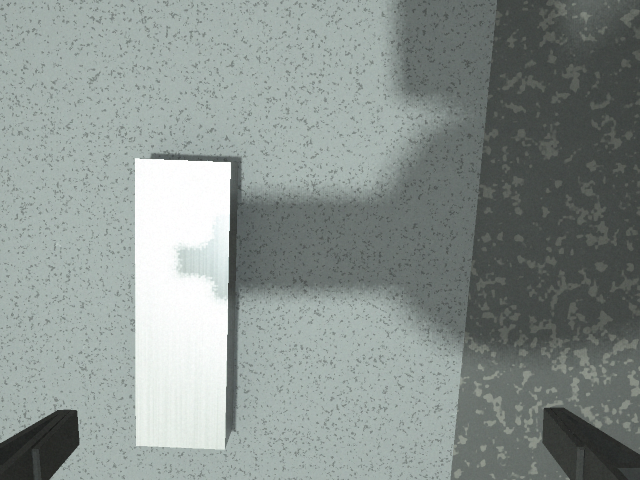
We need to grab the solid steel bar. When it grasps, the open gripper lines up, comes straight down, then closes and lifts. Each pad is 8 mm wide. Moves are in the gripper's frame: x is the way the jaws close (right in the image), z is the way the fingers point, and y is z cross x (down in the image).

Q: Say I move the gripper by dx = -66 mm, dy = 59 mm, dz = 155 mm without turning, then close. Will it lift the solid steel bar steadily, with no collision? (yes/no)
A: no

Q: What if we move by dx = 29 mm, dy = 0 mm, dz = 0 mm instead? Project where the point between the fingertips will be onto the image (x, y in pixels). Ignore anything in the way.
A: (443, 425)

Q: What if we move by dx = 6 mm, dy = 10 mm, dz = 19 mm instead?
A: (336, 427)
